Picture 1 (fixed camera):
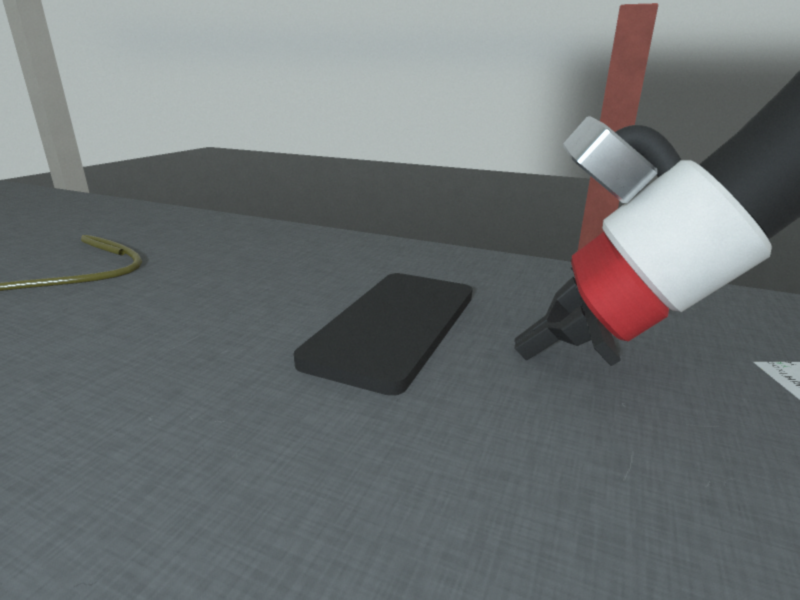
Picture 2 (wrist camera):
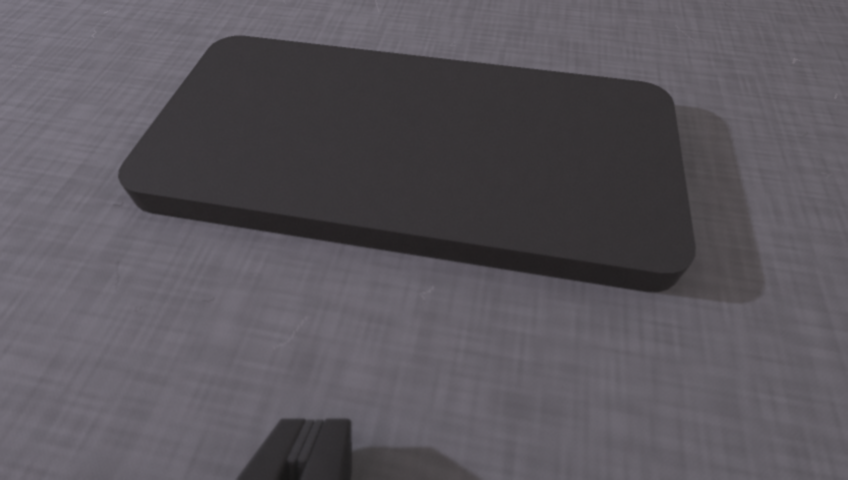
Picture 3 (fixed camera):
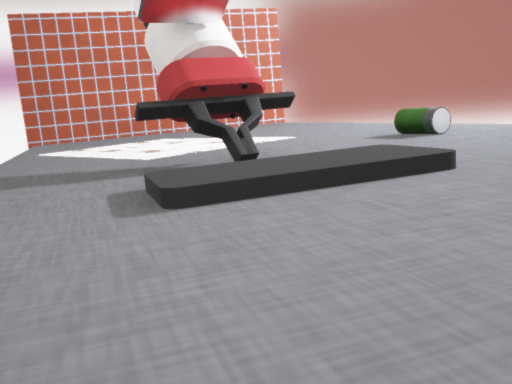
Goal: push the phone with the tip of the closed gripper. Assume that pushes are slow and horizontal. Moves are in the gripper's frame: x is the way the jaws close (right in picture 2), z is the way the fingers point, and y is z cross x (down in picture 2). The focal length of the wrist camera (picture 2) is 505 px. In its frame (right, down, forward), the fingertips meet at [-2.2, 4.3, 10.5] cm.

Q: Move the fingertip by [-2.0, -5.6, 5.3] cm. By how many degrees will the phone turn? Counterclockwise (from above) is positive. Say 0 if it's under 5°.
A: -16
